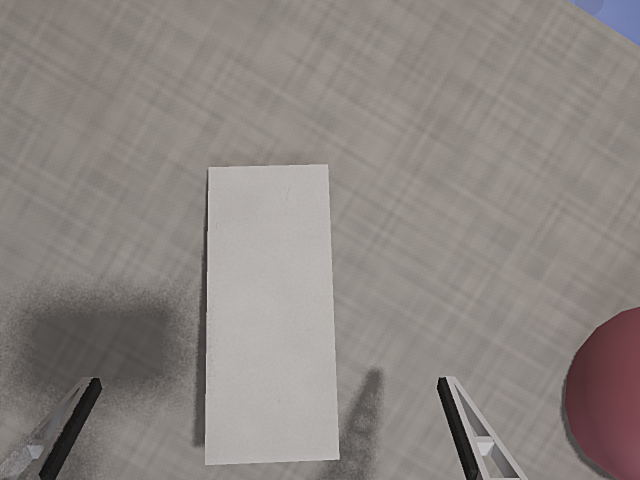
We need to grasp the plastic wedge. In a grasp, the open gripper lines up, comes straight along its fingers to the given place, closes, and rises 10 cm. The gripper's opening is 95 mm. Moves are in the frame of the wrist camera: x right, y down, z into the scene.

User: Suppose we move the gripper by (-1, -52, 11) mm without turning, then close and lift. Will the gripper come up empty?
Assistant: Yes
